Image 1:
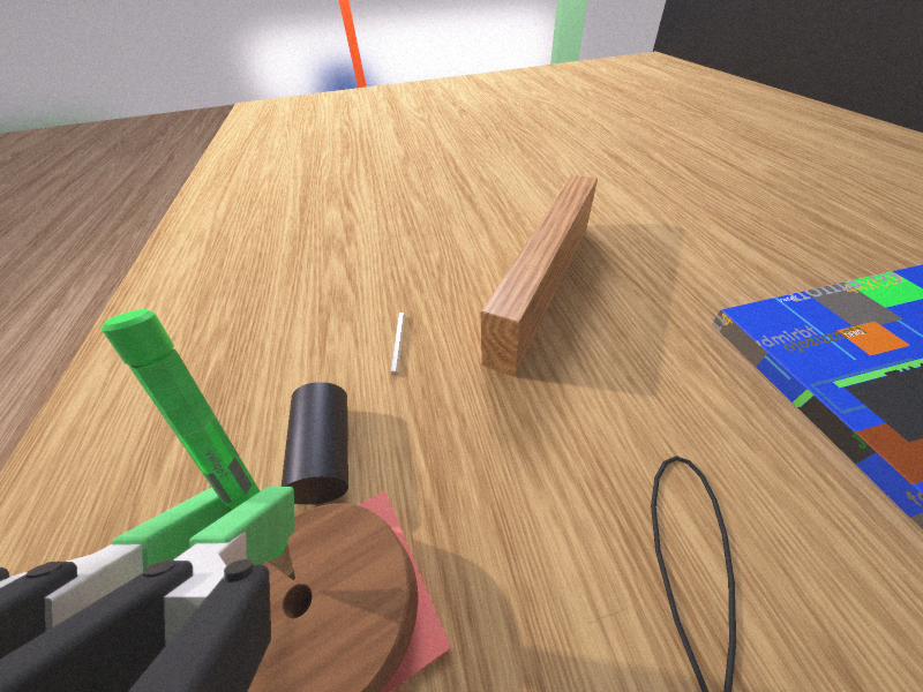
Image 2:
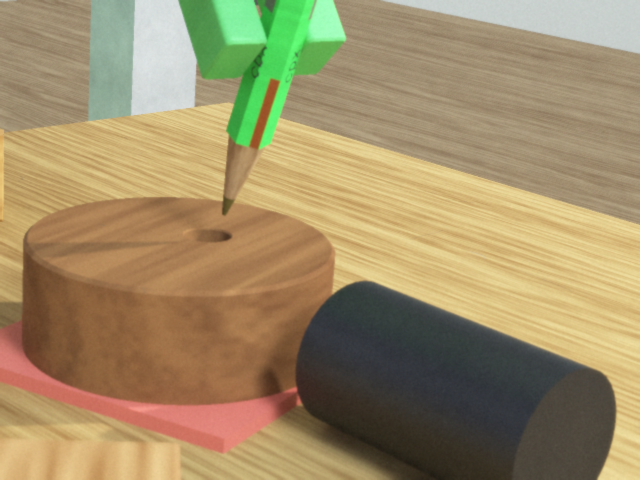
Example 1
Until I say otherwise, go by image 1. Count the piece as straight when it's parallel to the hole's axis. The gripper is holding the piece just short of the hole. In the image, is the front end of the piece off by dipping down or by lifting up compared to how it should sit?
down
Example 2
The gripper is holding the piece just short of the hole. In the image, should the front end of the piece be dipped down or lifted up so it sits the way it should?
up
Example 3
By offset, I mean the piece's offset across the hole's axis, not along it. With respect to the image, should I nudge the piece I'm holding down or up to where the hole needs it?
down
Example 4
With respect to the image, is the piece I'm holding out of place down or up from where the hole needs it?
up
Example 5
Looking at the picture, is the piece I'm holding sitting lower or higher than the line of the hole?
higher
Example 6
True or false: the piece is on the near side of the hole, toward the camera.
False
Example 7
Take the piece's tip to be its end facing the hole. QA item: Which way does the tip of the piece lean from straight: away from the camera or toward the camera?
The tip leans 10° toward the camera.
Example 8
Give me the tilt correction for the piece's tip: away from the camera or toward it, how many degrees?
Away from the camera, 10°
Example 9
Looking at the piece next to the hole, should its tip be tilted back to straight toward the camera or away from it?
Its tip should be tilted back away from the camera.
